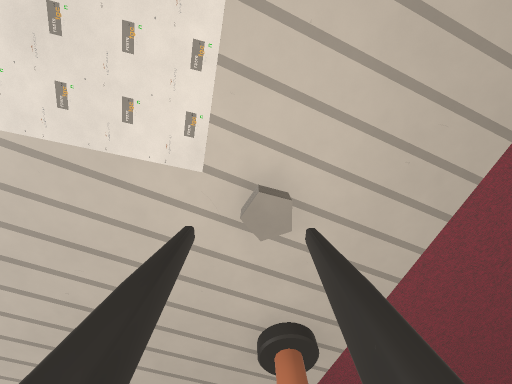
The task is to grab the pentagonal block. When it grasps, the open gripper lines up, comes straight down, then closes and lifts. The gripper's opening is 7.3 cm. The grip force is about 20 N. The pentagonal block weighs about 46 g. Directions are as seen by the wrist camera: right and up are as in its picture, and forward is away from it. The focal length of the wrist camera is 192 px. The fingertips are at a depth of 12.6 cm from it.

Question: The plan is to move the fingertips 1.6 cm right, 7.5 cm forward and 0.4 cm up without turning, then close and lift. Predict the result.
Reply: It's held firmly, and lifts cleanly.
